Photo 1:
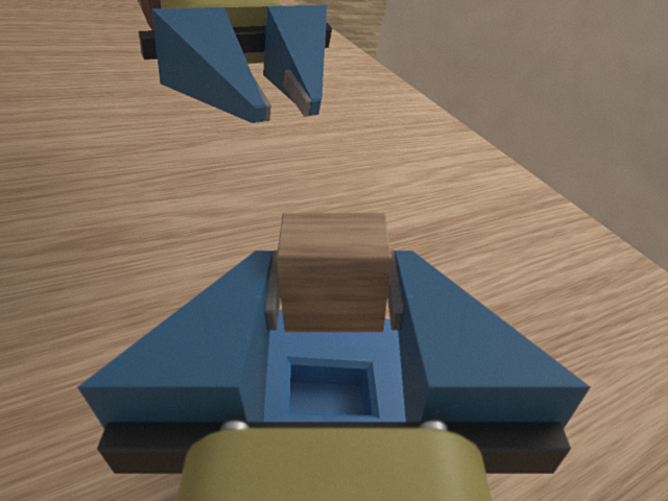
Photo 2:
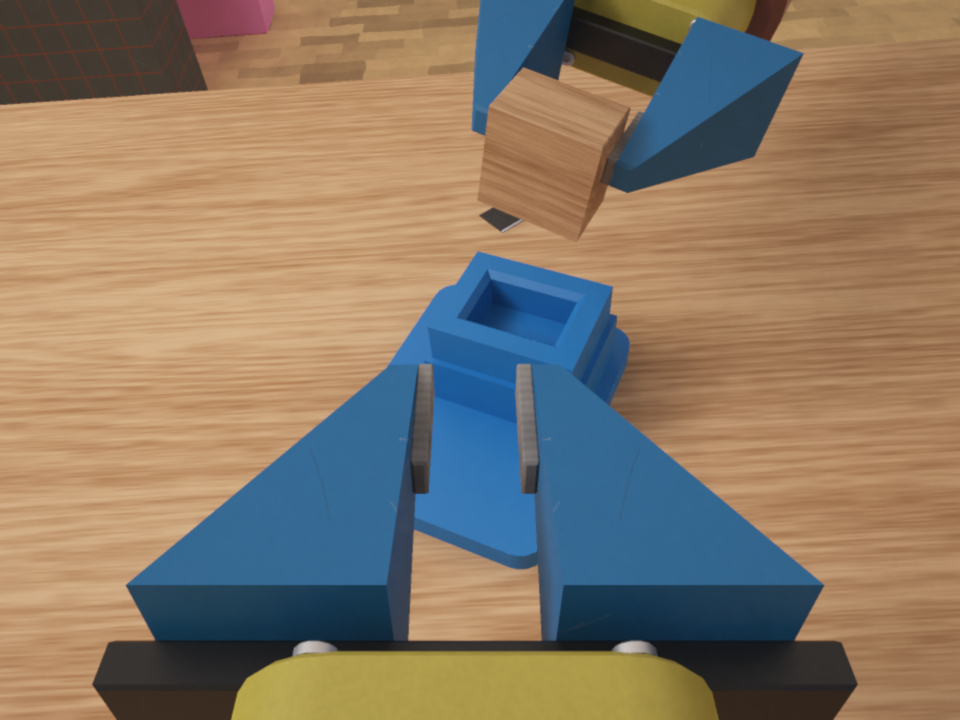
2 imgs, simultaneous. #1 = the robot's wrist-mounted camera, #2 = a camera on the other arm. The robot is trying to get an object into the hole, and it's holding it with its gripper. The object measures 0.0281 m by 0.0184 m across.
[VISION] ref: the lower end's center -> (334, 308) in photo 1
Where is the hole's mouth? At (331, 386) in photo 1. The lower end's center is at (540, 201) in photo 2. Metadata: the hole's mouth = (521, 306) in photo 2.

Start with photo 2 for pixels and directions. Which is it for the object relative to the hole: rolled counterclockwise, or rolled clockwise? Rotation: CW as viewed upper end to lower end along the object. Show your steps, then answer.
Across its lower end, its midline runs from (492, 181) to (590, 222)
Matched to the hole, that would run from (491, 183) to (590, 220)
So it's rolled about 3° clockwise
So: clockwise
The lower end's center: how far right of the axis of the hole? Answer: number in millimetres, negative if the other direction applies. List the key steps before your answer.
Lower end at (540, 201), hole at (521, 306)
Gap along the axis ≈ 41.0 mm
Pushed straight in, it lands at (539, 311)
Its miss has a component of 18.4 px right
Scale that way ≈ 3.3 px/mm
Offset = 18.4 / 3.3 = 5.6 mm
So: 5.6
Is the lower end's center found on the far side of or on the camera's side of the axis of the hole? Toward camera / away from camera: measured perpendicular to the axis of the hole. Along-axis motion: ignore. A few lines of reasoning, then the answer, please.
Photo 2: lower end at (540, 201), hole at (521, 306)
Photo 1: lower end at (334, 308), hole at (331, 386)
Let g be the gap along the axis, d the offset away from photo 2's camera, and s the offset to the right in photo 2
s ≈ 5.6 mm
In photo 2 it looks 27.2 mm out along the axis: 0.7 g + 0.71 d - 0.01 s = 27.2
In photo 1 it looks 21.5 mm out along the axis: 0.56 g - 0.65 d - 0.52 s = 21.5
Solving: g = 41.1 mm, d = -2.1 mm
So: camera's side
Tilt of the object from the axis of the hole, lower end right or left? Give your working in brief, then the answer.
Lower end at (540, 201)
20 mm back along its center line: (554, 138)
If it were straight, that would be at (541, 134)
The difference has a component of 12.9 px right
At about 4.18 px/mm, that's 12.9 / 4.18 = 3.1 mm
Its upper end leans asin(3.1 / 20) = 9° that way, so its lower end points left
So: left
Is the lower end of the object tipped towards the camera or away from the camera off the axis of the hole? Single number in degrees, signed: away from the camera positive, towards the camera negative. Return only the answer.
4
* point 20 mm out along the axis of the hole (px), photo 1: (341, 352)
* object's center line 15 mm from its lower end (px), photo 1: (334, 272)
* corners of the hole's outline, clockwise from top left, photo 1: (291, 361), (368, 365), (373, 412), (290, 408)
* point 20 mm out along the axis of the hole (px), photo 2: (520, 257)
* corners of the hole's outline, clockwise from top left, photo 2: (490, 274), (577, 297), (554, 341), (465, 315)
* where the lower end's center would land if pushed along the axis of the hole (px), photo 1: (314, 385)
